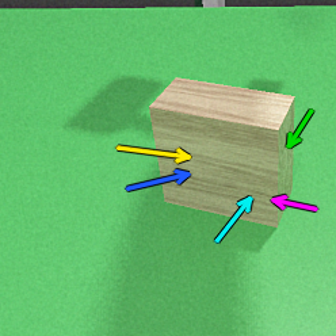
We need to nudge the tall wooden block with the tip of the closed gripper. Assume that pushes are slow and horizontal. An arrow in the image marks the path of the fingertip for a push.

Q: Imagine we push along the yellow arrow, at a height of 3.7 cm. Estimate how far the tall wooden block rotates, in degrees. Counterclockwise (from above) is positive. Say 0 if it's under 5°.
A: 8
